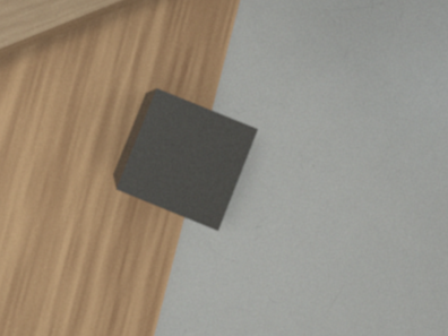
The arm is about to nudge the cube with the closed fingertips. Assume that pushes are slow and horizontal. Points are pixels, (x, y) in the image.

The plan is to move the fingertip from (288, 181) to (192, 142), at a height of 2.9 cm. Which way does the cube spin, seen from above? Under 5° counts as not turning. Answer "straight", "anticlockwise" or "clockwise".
anticlockwise
